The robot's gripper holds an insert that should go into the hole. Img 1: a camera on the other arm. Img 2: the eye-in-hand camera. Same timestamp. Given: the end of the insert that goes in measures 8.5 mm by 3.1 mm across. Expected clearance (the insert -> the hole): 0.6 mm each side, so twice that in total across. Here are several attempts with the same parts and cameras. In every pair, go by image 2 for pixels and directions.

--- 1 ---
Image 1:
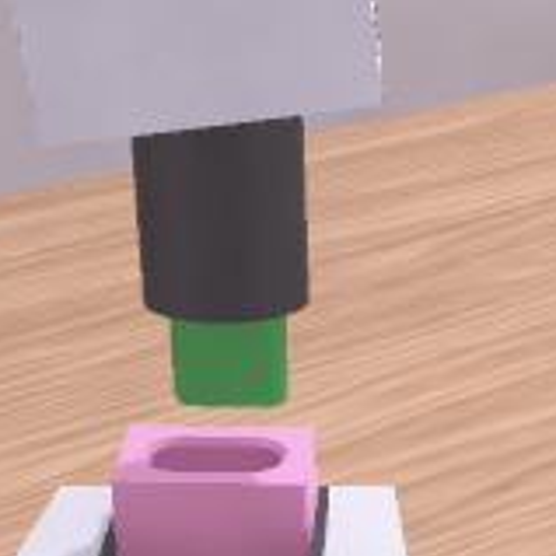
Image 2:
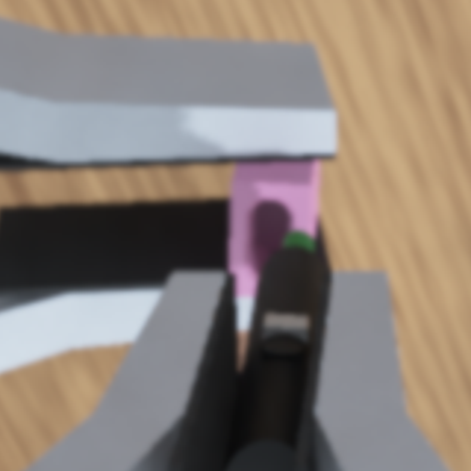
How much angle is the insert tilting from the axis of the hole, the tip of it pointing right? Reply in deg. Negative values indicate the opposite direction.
0

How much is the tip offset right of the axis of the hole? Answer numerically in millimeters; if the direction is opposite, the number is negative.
+3

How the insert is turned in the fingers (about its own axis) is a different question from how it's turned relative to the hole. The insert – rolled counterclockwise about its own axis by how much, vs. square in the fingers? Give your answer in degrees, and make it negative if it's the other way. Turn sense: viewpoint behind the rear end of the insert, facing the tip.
-6

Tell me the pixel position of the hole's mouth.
(269, 242)

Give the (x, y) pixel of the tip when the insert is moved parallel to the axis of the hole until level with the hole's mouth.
(299, 252)

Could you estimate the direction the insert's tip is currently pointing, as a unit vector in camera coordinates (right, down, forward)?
[0.00, -0.41, 0.91]

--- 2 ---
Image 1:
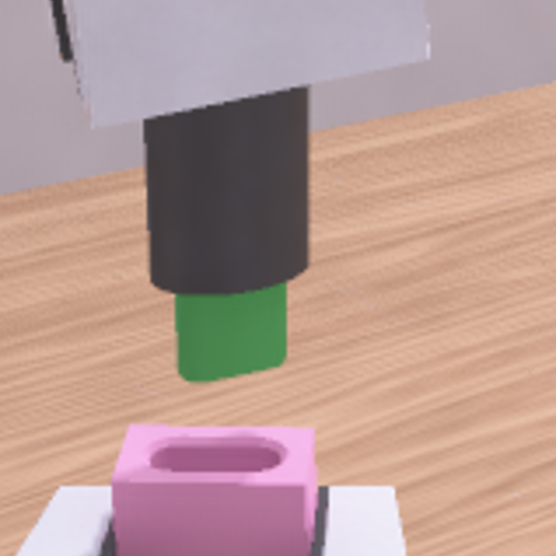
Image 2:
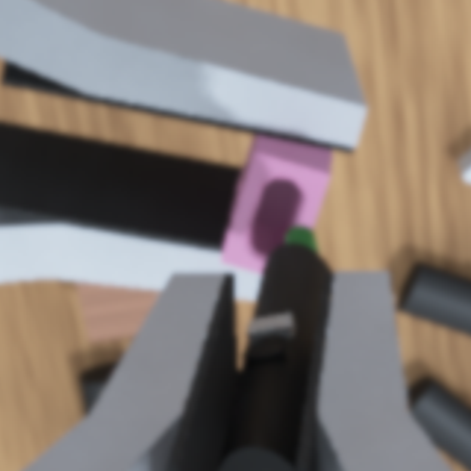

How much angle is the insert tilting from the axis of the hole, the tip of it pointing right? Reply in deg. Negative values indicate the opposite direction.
+1

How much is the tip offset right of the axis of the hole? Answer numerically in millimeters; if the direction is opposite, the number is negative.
+4

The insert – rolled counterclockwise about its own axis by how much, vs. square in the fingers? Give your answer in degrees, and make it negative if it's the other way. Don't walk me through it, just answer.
+11

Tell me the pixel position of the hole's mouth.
(274, 219)

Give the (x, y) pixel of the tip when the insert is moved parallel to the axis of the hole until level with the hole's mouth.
(309, 238)

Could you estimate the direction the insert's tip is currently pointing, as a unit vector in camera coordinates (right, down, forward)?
[0.03, -0.44, 0.90]

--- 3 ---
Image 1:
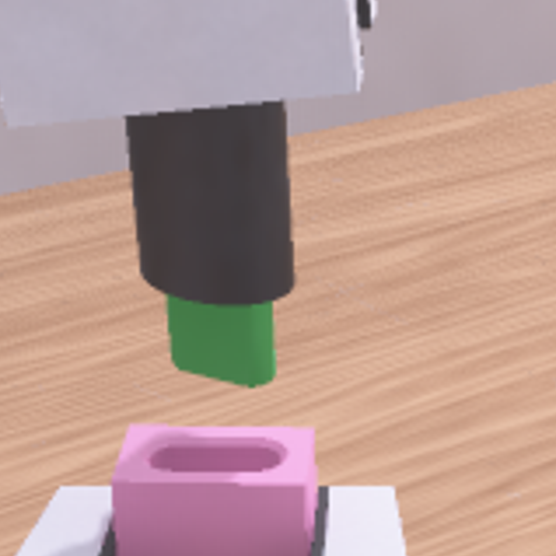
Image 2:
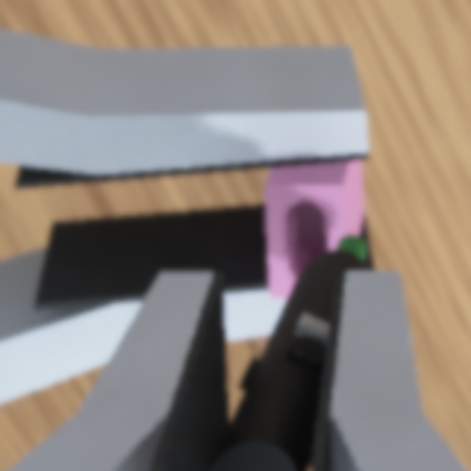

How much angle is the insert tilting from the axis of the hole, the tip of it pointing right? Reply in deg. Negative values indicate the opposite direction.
+5

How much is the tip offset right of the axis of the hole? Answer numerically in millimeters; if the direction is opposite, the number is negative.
+4

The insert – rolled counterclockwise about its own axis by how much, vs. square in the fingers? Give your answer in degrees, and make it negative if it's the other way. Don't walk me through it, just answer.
-24

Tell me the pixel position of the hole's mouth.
(306, 243)

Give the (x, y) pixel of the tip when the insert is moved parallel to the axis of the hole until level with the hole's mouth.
(347, 247)

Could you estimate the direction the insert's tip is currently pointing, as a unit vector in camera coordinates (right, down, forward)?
[0.14, -0.41, 0.90]
